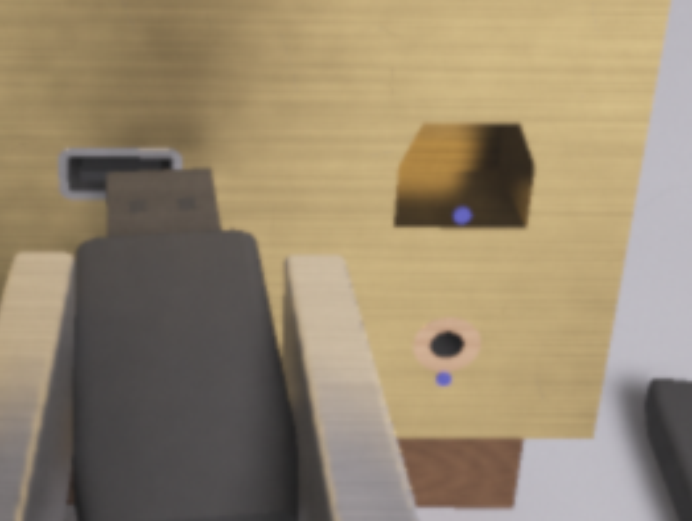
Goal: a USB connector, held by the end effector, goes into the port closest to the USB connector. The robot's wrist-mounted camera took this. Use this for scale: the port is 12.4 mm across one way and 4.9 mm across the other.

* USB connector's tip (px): (158, 184)
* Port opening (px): (120, 174)
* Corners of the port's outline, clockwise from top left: (67, 155), (172, 156), (172, 192), (68, 191)
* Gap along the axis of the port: 4 mm
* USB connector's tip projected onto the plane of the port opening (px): (159, 163)

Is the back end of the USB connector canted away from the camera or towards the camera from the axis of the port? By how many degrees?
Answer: Away, 6°

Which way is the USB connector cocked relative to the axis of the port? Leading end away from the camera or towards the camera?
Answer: Towards

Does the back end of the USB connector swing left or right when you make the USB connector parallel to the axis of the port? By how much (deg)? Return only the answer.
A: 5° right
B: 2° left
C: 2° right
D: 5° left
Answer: D

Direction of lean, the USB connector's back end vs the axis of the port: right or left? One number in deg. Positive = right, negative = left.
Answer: 5

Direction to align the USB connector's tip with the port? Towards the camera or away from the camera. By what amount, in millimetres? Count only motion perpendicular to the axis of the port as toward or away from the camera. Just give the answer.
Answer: Away, 2 mm

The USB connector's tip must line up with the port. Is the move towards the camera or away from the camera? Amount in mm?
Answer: Away, 2 mm

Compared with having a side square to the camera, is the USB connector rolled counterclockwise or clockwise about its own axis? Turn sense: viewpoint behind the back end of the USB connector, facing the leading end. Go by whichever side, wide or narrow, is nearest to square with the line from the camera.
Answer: Clockwise
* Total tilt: 8°
